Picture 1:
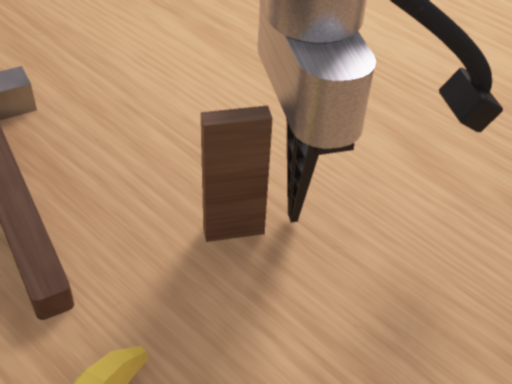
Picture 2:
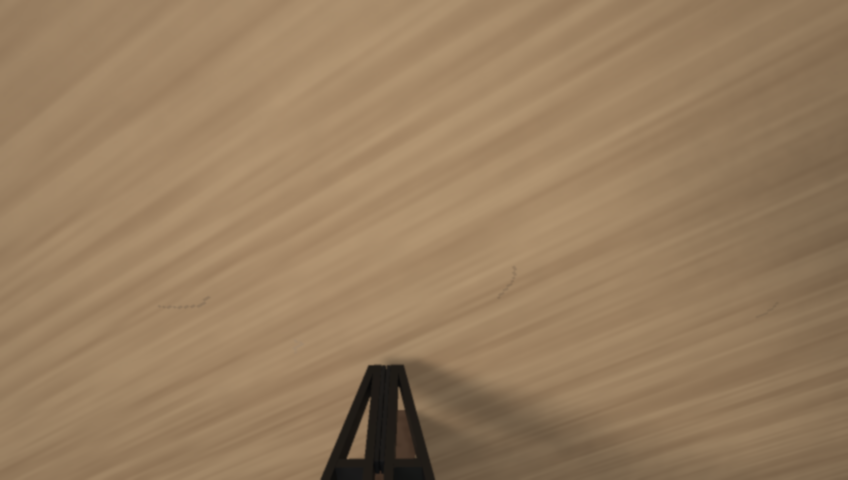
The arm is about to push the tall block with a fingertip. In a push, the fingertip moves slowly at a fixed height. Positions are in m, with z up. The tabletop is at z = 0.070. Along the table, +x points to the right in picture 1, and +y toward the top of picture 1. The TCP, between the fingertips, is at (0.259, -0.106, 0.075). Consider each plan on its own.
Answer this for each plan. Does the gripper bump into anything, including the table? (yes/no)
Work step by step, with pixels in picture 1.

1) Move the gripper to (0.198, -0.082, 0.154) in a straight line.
Path of the gripper's tip: (292, 217) to (213, 114)
Height above the table: 0.005 m to 0.084 m
After 0.037 m, a finger hits the tall block at (268, 105).
Answer: yes

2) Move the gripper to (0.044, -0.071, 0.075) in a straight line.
Path of the gripper's tip: (292, 217) to (19, 178)
Height above the table: 0.005 m to 0.005 m
After 0.021 m, a finger hits the tall block at (267, 105).
Answer: yes
